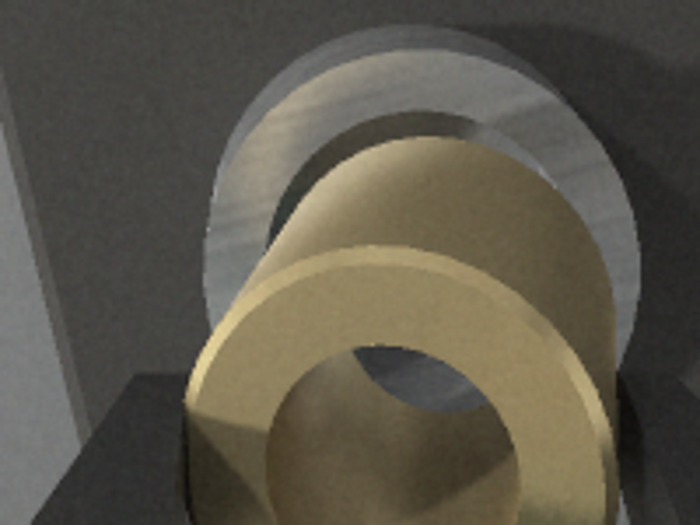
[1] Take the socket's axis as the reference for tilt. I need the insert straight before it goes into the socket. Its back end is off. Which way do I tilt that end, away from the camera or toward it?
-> Away from the camera.
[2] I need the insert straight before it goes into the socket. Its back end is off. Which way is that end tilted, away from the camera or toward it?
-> Toward the camera.
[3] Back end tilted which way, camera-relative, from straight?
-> Toward the camera.
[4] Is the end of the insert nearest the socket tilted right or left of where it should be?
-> right
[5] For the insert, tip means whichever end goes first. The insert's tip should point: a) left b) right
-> a
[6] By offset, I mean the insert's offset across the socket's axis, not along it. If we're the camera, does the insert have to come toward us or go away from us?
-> away from us
